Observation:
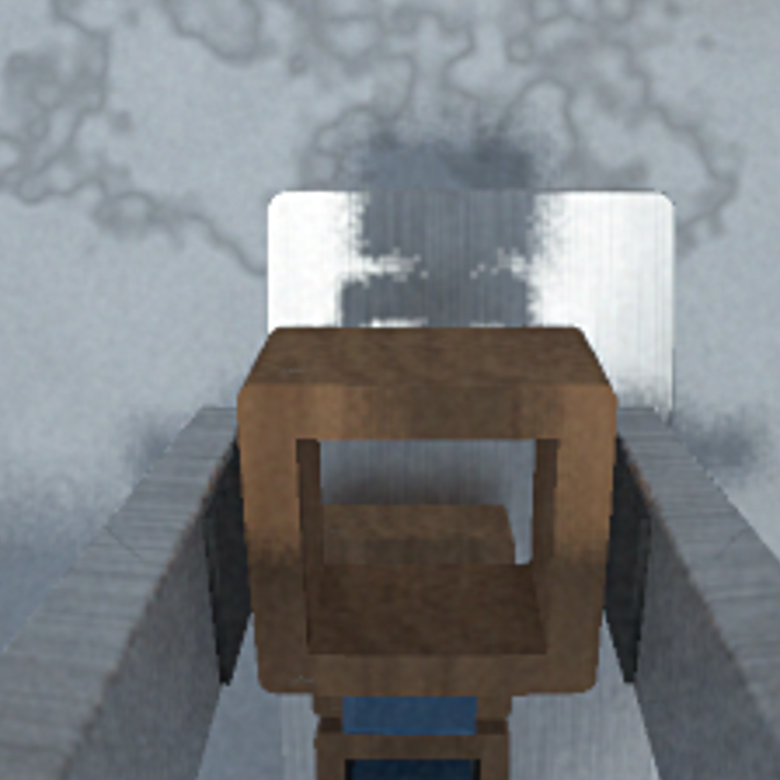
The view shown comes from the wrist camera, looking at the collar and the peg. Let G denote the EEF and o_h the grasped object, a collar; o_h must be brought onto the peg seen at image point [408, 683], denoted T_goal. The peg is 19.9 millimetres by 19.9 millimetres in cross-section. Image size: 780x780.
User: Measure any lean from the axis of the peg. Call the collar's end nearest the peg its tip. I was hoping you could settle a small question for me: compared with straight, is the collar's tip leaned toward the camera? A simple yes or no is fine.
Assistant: Yes
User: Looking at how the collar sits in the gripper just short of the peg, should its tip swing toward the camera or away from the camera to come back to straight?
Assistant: Its tip should swing 9.4° away from the camera.
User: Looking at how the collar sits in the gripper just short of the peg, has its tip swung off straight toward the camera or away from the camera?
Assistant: Its tip has swung 9.4° toward the camera.
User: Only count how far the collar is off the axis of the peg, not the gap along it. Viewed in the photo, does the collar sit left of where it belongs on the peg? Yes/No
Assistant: No
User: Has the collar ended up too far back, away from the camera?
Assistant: No
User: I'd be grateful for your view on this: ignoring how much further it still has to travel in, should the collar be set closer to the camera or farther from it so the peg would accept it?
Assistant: farther
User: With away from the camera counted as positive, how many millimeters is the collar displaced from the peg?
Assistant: -40.9 mm
